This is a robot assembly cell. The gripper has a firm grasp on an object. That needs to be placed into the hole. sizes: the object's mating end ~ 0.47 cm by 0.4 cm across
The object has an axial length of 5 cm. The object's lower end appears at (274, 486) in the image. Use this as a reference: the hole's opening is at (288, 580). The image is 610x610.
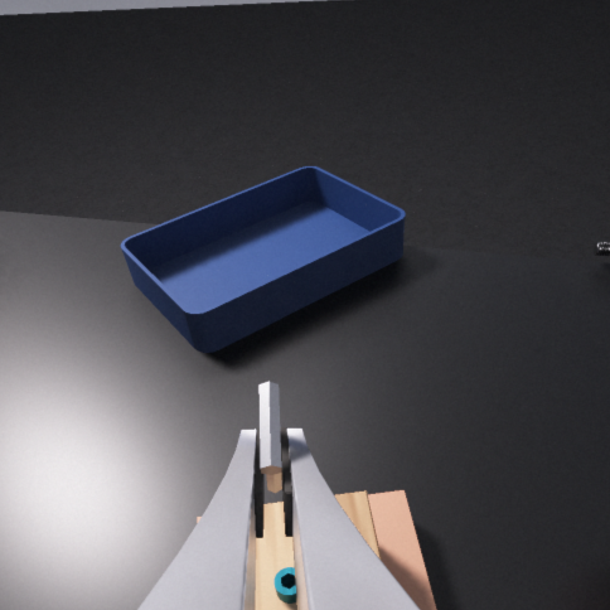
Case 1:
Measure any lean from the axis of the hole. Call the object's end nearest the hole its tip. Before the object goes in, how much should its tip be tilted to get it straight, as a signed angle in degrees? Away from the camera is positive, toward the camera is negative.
-14.1°
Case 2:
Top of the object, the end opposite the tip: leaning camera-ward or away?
Camera-ward
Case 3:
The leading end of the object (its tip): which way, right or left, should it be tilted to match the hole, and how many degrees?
Right, 3.2°
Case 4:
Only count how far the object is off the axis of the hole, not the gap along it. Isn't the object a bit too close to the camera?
No
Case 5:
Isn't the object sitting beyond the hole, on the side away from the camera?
Yes
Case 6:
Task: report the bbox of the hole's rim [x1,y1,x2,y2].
[280, 573, 296, 588]
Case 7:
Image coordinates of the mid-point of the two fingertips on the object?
(272, 445)
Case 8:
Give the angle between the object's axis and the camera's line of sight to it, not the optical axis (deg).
22.8°
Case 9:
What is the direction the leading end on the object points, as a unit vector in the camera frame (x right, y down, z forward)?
[-0.01, 0.47, 0.88]
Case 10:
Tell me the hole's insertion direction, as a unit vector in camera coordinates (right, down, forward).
[0.10, 0.66, 0.75]
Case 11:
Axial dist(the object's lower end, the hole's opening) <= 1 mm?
No
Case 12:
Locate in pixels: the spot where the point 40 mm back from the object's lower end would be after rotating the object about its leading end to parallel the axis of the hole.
(252, 383)
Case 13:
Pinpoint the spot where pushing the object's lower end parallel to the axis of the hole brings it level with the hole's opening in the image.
(283, 528)
